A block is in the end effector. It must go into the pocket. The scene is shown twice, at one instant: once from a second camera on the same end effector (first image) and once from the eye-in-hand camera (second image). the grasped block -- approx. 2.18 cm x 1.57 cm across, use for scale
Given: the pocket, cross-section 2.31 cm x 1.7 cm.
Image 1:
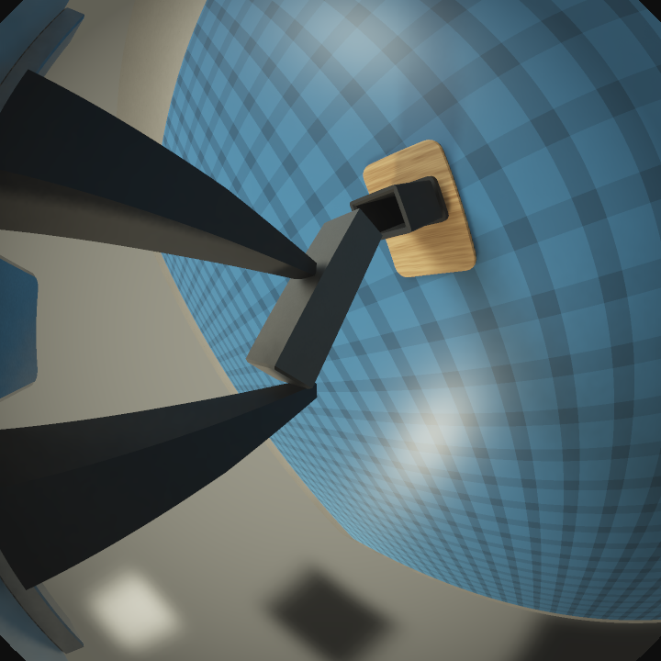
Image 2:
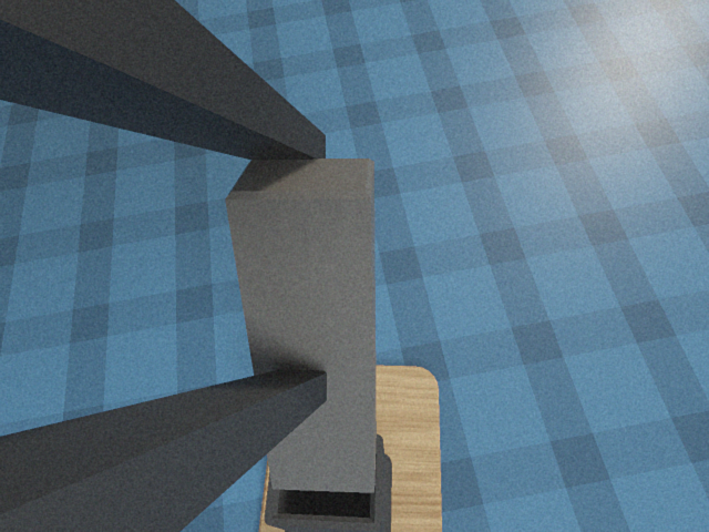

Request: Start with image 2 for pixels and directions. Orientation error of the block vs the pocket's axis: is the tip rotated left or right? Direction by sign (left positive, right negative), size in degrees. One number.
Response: +2

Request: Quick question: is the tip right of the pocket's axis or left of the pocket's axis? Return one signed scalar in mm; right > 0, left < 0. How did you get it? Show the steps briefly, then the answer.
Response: Tip at (327, 463), pocket at (325, 478)
Gap along the axis ≈ 17.3 mm
Pushed straight in, it lands at (334, 474)
Its miss has a component of 9.5 px right
Scale that way ≈ 3.93 px/mm
Offset = 9.5 / 3.93 = 2.4 mm
Final answer: +2.4

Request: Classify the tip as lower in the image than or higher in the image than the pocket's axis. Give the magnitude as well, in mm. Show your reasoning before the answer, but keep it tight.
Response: Tip at (327, 463), pocket at (325, 478)
Gap along the axis ≈ 17.3 mm
Pushed straight in, it lands at (334, 474)
Its miss has a component of 4.1 px up in the image
Scale that way ≈ 4.2 px/mm
Offset = 4.1 / 4.2 = 1.0 mm
Final answer: higher, 1.0 mm

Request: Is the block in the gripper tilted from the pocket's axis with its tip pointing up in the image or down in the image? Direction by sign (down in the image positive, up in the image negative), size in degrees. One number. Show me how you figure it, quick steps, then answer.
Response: Tip at (327, 463)
50 mm back along its center line: (312, 275)
If it were straight, that would be at (288, 407)
The difference has a component of 145.6 px up in the image
At about 5.81 px/mm, that's 145.6 / 5.81 = 25.1 mm
Its back end leans asin(25.1 / 50) = 30° that way, so its tip points down in the image
Final answer: +30

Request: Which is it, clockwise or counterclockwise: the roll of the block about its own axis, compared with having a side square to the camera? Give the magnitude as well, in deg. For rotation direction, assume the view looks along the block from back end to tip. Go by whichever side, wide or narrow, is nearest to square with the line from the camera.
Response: clockwise, 10°

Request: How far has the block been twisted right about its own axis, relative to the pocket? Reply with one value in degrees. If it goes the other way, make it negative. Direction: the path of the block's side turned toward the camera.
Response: +1

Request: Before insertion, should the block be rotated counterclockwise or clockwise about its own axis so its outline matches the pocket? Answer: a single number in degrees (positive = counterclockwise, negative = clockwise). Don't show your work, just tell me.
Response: -1
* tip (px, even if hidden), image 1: (353, 227)
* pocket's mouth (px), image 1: (378, 216)
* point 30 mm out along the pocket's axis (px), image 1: (336, 230)
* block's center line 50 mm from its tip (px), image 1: (300, 326)
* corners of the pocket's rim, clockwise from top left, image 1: (354, 206), (392, 191), (404, 227), (366, 238)
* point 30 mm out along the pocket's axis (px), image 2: (308, 458)
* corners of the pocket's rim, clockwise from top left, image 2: (284, 441), (371, 445), (369, 517), (276, 512)
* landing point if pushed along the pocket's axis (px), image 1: (375, 219)
